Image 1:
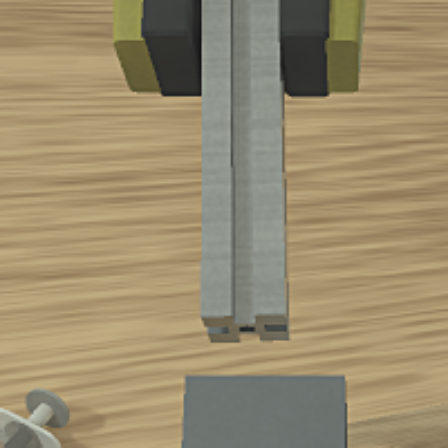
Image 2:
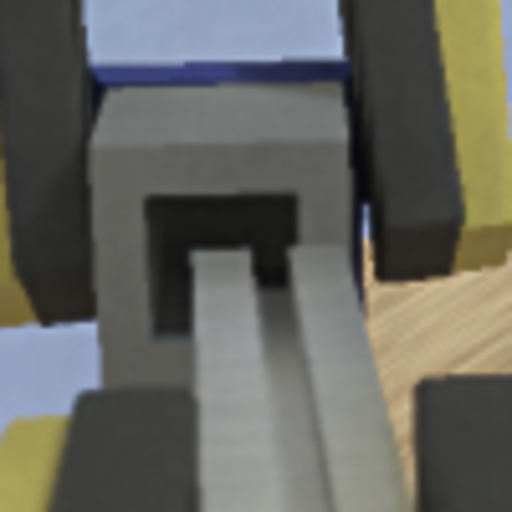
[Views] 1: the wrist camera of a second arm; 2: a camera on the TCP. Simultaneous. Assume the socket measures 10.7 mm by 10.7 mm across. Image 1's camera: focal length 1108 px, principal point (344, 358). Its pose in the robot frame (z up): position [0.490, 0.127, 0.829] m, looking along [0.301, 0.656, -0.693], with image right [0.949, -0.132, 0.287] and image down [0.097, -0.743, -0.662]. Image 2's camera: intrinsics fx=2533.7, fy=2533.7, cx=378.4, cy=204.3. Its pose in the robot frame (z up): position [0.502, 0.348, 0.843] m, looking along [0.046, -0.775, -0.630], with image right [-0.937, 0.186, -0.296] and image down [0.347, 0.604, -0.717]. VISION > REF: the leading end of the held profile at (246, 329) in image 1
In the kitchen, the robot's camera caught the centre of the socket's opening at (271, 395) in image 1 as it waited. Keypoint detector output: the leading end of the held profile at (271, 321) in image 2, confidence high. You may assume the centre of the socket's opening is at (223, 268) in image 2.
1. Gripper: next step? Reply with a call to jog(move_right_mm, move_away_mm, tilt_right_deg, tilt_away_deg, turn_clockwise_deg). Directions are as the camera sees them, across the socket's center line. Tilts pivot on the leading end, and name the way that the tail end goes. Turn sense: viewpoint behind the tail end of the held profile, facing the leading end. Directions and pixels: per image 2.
jog(-3.4, -1.1, -2, 0, 0)
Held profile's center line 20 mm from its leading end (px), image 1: (245, 181)
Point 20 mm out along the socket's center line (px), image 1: (275, 240)
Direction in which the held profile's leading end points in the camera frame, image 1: [0.04, 0.95, -0.29]
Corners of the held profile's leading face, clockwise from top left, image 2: (192, 252), (344, 244), (349, 389), (199, 396)
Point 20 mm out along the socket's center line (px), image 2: (217, 351)
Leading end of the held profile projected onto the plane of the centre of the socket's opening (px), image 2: (271, 286)
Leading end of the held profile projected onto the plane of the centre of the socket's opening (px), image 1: (244, 398)
